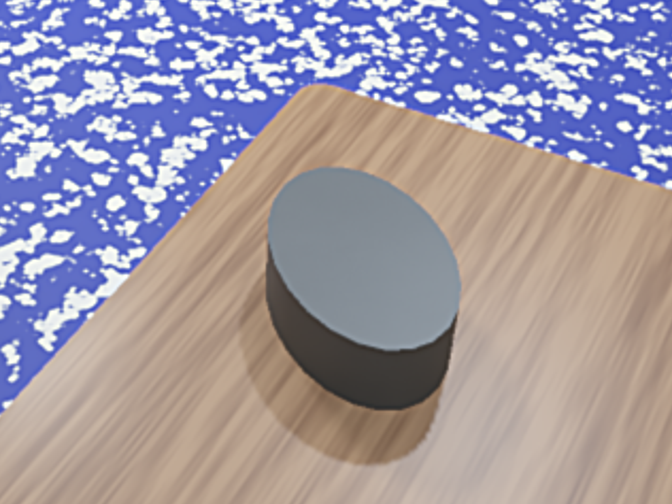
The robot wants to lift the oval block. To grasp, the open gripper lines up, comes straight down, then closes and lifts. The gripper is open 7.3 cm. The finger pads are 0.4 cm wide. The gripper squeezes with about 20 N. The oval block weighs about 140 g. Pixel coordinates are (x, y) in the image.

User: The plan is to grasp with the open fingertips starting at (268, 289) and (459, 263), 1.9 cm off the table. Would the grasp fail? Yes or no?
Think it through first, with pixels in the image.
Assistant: Way in: clear.
The fingers overlap it by 1.2 cm from their tips.
Width at the pads: 6.5 cm
Once gripped, the pads press on it head-on.
Weight: about 140 g
Center of mass: (358, 281), 0.1 cm horizontally from the middle of where it's gripped
The pads can hold that.
Answer: No
